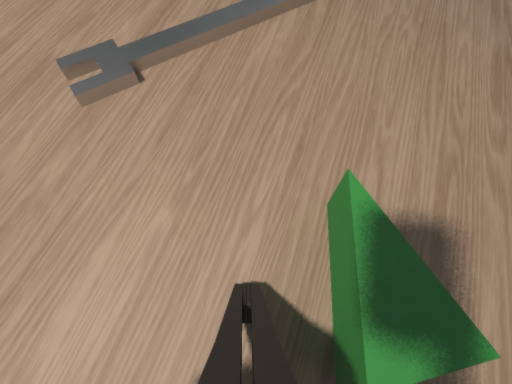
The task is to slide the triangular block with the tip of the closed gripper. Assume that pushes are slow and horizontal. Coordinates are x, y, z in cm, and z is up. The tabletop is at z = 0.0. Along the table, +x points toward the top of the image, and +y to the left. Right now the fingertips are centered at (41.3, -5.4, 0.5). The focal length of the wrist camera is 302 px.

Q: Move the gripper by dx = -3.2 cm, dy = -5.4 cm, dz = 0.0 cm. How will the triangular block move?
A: It slides, and turns counterclockwise by about 30° (seen from above).

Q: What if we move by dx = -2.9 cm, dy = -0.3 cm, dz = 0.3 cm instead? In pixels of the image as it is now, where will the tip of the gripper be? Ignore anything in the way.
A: (253, 362)
